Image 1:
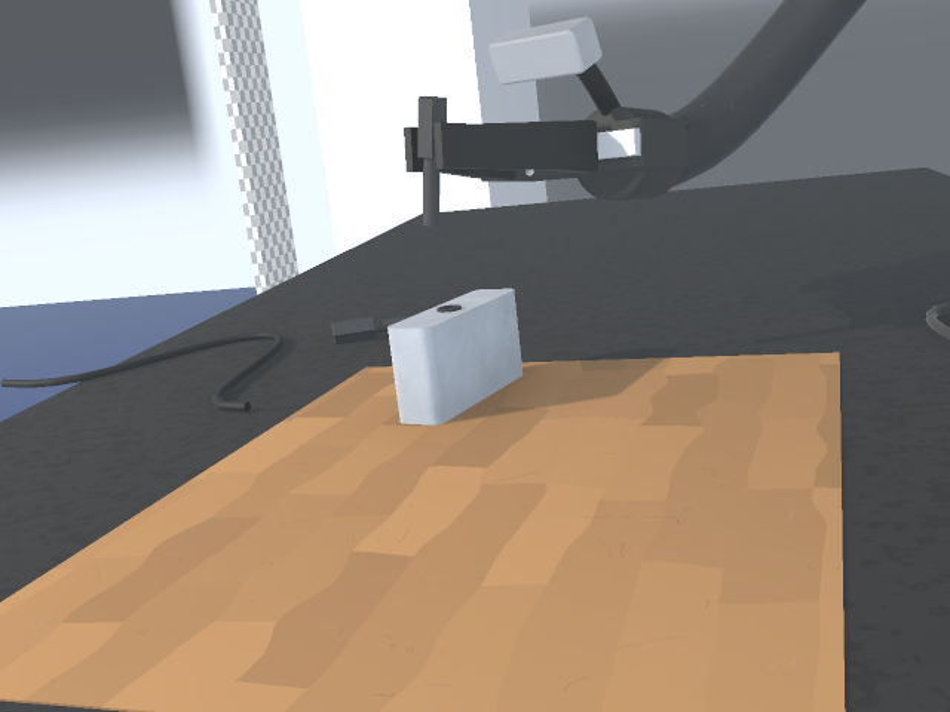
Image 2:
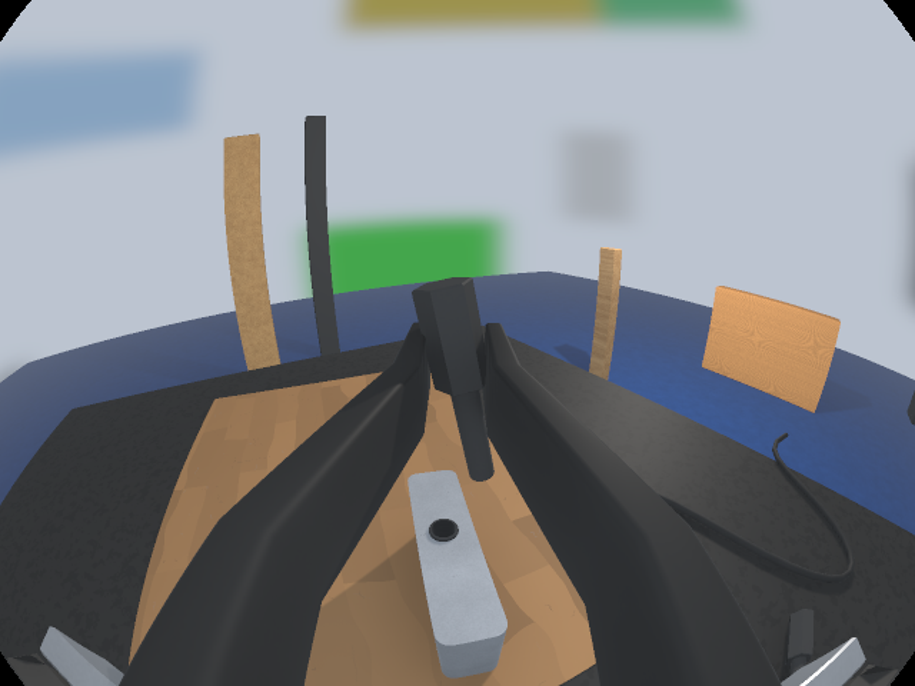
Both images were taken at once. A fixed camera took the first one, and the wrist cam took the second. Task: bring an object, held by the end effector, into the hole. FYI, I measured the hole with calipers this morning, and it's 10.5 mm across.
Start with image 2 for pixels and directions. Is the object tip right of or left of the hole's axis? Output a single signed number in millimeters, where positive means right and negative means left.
+15.0
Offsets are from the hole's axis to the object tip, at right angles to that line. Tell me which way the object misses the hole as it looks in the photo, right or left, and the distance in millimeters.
Right, 15.0 millimeters
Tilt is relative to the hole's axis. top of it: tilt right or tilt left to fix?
right
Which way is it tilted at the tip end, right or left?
right
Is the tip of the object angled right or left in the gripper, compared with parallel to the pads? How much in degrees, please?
11.8° right
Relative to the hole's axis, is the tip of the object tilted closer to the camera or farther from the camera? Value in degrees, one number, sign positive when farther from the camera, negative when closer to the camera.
+0.4
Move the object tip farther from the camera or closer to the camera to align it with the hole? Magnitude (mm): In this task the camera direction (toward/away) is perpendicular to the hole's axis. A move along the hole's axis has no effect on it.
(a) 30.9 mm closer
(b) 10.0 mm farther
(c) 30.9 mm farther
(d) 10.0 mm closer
b
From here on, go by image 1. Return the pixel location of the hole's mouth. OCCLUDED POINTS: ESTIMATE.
[448, 307]
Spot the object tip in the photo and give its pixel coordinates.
[431, 224]
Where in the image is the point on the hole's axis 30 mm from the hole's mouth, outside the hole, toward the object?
[442, 249]
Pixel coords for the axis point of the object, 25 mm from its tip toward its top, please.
[431, 176]
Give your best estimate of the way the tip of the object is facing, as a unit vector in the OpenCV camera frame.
[-0.03, 0.94, 0.34]
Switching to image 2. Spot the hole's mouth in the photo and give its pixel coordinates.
[443, 528]
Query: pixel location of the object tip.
[481, 473]
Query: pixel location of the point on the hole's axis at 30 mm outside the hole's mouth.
[440, 479]
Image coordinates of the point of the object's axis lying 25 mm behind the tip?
[469, 412]
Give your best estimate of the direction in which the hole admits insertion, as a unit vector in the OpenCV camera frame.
[0.02, 0.94, 0.34]
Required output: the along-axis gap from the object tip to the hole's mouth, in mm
41.8
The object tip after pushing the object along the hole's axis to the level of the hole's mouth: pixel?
[479, 545]
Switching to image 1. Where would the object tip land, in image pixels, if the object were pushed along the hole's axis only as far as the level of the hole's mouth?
[440, 302]
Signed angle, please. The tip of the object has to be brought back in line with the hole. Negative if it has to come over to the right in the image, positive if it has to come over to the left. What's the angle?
-7.6°
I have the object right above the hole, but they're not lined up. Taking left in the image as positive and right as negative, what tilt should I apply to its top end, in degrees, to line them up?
7.6°
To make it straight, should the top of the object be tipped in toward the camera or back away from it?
It should be tipped 6.5 degrees back away from the camera.
